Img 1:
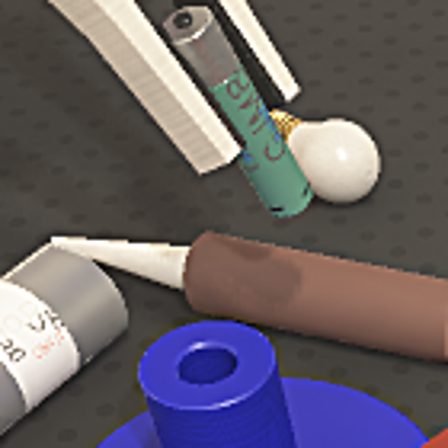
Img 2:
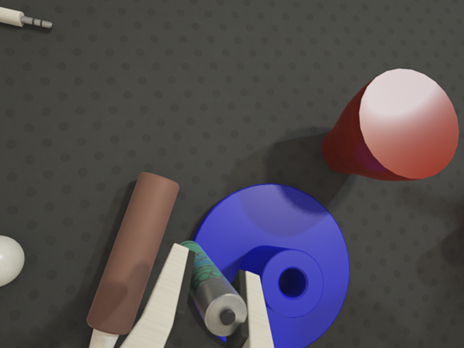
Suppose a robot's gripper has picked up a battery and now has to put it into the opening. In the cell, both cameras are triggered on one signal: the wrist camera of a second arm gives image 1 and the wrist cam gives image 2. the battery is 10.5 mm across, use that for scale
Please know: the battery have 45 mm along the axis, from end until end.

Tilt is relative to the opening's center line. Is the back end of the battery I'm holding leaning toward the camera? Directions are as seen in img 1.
Yes.
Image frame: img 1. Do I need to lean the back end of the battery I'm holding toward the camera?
No.
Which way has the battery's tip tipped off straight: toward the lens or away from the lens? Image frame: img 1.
Away from the lens, by 3°.
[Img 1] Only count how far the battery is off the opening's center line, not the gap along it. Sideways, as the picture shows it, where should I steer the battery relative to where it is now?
Further left
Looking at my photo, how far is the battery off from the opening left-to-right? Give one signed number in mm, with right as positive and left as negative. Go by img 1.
+23.9 mm
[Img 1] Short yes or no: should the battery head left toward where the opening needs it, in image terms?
Yes
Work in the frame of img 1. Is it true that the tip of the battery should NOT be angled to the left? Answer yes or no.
no
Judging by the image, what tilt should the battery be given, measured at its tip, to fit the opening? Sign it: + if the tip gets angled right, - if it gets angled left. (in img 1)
-17°
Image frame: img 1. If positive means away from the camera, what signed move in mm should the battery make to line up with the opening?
-37.2 mm
